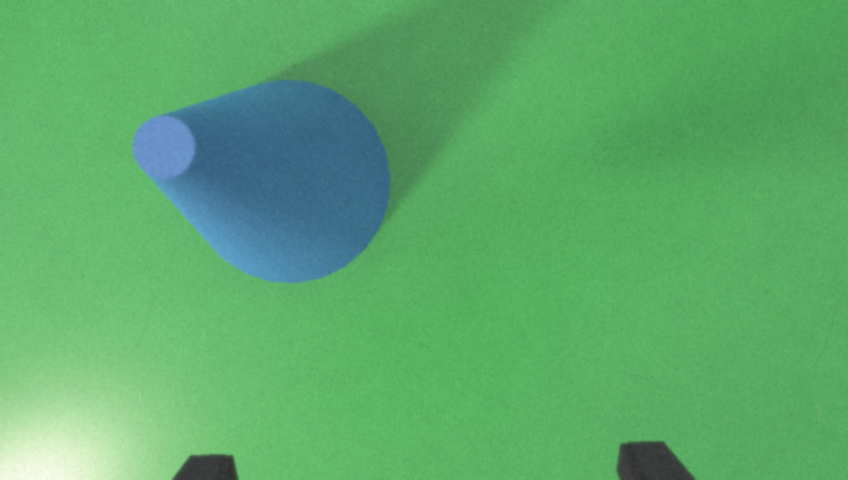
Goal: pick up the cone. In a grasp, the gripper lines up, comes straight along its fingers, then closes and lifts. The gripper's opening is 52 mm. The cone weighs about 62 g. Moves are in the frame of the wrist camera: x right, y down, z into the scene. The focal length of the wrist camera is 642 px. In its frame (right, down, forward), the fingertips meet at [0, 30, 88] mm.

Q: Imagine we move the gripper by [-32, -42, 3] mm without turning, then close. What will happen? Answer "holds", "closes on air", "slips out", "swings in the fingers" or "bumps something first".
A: holds

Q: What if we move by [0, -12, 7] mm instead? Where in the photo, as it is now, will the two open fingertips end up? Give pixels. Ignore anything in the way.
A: [251, 370] and [602, 360]

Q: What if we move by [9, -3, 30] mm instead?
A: [333, 394] and [616, 385]
